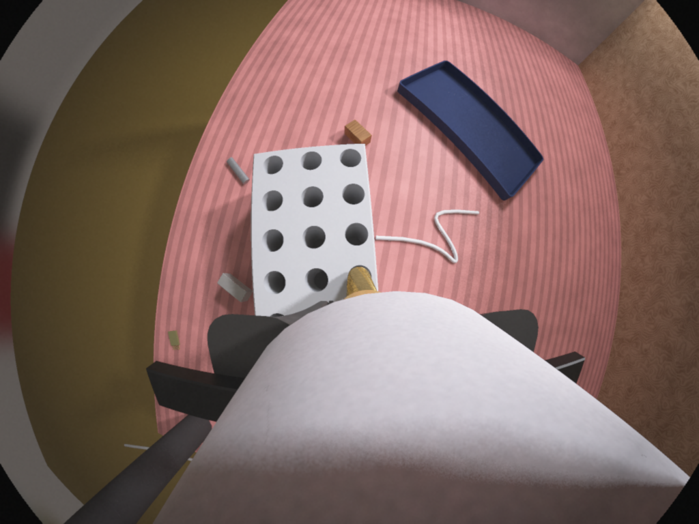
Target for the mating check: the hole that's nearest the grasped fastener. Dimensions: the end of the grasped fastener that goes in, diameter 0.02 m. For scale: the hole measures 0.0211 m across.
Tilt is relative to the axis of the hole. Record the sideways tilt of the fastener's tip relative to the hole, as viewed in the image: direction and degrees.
Right, 2°
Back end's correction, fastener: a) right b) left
a
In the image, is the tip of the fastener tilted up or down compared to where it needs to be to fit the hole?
up
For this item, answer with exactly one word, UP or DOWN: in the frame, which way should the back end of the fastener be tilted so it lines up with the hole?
UP
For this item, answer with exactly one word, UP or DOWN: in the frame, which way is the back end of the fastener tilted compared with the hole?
DOWN
